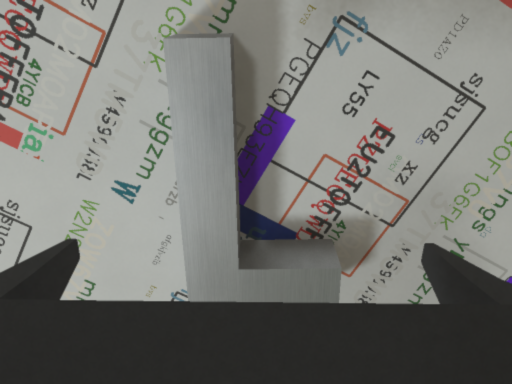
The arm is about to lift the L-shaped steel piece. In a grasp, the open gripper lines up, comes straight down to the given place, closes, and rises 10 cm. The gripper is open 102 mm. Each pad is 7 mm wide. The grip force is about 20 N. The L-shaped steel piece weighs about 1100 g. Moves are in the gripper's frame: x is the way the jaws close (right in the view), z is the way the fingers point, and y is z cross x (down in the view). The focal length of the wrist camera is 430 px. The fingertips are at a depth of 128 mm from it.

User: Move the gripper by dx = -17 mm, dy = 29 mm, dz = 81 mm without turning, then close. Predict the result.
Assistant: It's held firmly, and lifts cleanly.

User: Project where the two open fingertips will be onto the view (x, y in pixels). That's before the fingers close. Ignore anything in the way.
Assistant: (114, 213) and (319, 216)

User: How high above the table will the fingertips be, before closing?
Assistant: 15 mm

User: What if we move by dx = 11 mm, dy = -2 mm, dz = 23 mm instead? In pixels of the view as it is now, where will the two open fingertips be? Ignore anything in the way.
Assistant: (134, 209) and (431, 213)

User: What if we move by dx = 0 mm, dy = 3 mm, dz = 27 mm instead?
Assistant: (108, 216) and (394, 219)

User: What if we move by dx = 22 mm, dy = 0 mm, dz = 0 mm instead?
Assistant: (152, 248) and (495, 252)

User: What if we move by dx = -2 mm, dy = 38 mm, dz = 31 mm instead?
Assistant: (118, 290) and (374, 292)

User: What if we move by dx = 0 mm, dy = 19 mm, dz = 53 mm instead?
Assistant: (131, 223) and (370, 226)

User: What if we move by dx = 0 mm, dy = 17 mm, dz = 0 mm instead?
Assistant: (87, 294) and (414, 297)
